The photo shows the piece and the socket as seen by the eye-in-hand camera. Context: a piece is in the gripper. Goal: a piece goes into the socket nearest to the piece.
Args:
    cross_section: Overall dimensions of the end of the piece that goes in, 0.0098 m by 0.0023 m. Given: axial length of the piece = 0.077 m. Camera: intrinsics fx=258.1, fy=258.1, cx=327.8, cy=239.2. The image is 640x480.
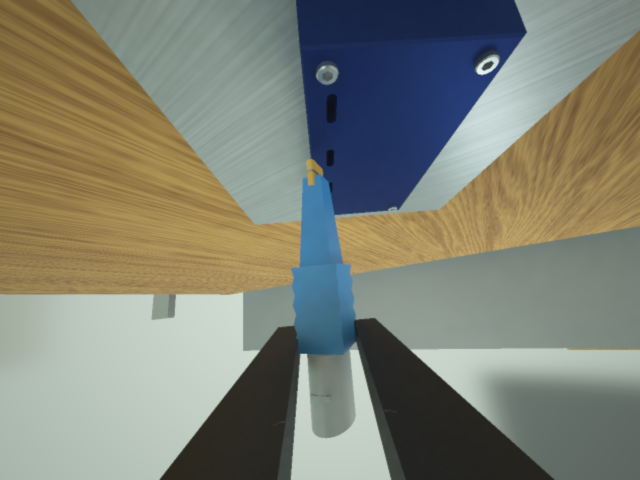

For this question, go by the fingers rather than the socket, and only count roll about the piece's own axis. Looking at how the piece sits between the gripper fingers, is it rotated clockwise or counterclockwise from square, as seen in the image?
Counterclockwise
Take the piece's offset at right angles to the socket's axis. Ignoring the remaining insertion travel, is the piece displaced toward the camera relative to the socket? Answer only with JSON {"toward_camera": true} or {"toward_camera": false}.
{"toward_camera": true}
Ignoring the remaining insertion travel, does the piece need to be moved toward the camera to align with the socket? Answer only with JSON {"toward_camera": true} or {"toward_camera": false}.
{"toward_camera": false}
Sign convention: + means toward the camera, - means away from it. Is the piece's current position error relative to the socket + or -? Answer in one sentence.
The error is +.
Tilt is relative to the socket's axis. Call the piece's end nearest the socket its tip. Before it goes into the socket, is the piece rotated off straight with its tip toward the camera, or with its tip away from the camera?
It's rotated with its tip toward the camera.
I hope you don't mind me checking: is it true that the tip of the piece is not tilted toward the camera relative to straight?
No
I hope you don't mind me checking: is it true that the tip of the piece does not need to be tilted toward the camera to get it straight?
Yes
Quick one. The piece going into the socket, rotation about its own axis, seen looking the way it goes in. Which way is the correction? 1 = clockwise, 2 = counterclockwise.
1
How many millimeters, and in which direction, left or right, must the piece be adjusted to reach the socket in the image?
5 mm, right
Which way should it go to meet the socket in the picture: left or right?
Right
